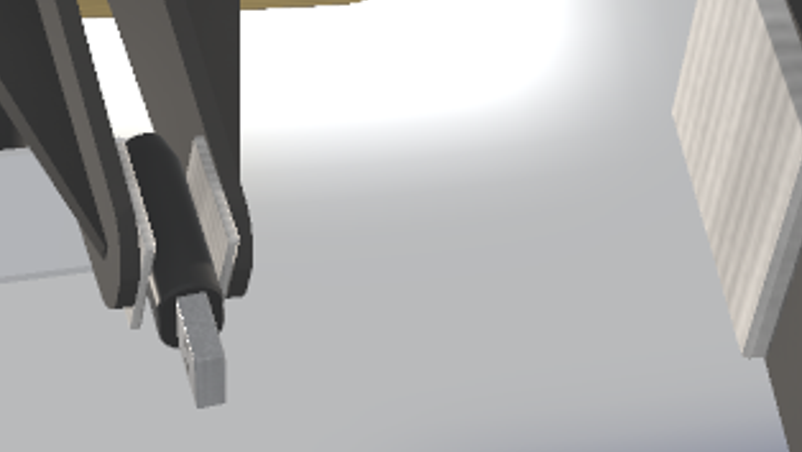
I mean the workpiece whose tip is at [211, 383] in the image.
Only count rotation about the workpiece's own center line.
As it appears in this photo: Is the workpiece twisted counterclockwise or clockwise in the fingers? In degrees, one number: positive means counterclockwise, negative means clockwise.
10
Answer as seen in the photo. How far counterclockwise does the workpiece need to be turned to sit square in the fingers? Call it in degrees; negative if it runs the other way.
-10
